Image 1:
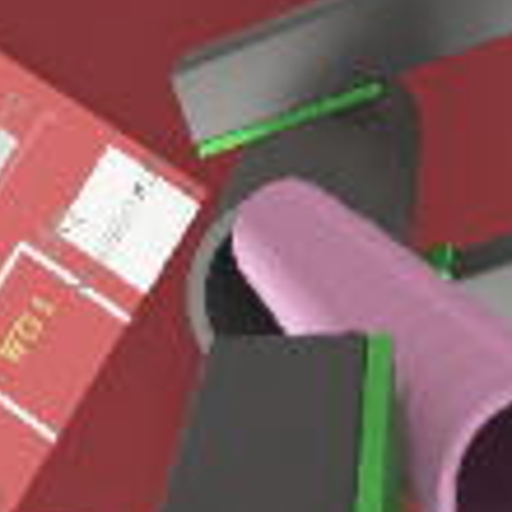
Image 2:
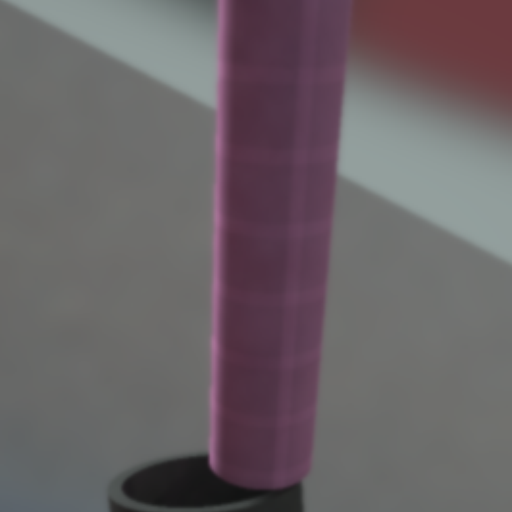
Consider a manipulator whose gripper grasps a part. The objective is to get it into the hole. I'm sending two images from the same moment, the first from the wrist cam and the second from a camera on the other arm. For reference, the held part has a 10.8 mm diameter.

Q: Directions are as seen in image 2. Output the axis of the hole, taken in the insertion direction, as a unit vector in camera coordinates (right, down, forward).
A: [0.08, 0.96, 0.26]
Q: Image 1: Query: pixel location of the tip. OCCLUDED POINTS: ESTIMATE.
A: (289, 237)
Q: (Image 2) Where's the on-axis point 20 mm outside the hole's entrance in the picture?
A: (188, 294)
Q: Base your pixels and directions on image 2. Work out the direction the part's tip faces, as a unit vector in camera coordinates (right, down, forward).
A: [-0.02, 0.87, 0.49]
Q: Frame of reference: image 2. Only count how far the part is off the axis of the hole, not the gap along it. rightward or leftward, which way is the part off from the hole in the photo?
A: rightward
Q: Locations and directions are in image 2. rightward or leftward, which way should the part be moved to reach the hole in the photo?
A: leftward
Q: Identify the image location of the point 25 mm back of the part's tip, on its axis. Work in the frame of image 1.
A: (324, 271)
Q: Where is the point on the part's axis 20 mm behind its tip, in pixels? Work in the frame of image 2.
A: (270, 281)
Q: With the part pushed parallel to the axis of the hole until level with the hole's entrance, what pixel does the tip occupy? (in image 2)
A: (261, 478)
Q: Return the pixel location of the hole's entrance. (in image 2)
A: (204, 478)
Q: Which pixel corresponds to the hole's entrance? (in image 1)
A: (296, 295)
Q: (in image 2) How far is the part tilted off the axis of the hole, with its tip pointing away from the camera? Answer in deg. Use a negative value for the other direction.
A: 14
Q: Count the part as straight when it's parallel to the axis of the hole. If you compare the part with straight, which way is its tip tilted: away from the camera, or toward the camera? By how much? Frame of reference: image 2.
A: Away from the camera, 14 degrees
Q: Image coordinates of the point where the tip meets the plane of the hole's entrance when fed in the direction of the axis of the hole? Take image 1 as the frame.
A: (291, 231)
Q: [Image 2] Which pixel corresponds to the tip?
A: (260, 461)
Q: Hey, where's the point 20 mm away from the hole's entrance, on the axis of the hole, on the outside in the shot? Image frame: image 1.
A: (277, 368)
